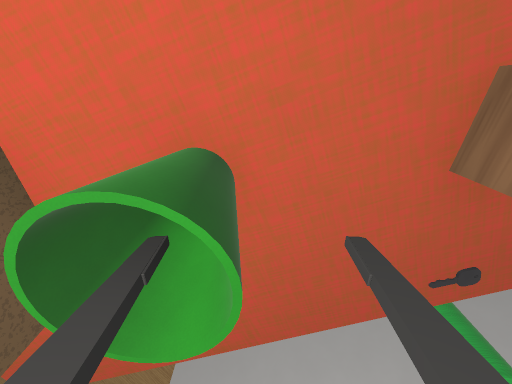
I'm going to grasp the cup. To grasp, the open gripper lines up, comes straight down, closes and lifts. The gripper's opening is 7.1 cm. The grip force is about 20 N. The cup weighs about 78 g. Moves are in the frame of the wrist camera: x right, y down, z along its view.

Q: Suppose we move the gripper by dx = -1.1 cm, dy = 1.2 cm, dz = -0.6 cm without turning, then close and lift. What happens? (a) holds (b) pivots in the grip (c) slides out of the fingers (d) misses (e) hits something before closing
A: a
